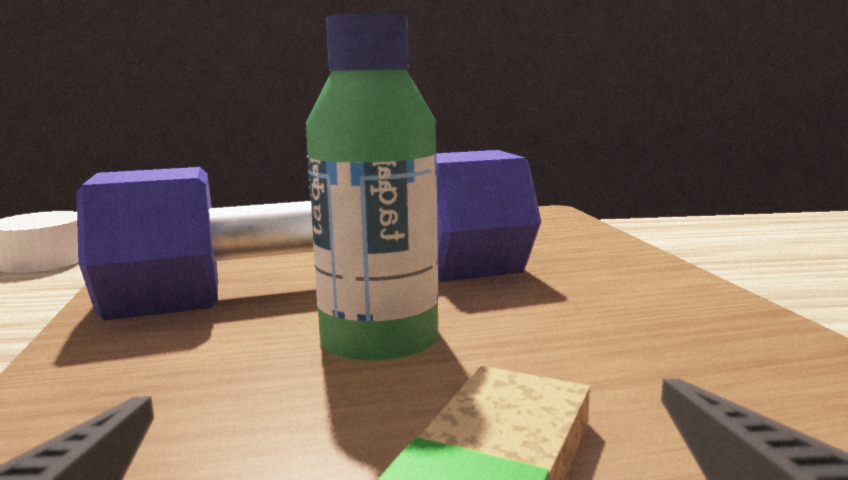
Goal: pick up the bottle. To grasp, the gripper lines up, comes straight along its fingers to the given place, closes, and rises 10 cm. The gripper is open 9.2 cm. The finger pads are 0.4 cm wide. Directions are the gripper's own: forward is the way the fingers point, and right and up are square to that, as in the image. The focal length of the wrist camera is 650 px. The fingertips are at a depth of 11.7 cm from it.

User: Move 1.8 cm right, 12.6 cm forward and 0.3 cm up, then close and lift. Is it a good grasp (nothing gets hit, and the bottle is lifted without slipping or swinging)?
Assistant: No.

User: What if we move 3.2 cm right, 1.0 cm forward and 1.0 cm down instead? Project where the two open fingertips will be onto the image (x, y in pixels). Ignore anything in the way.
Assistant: (338, 421) and (794, 406)
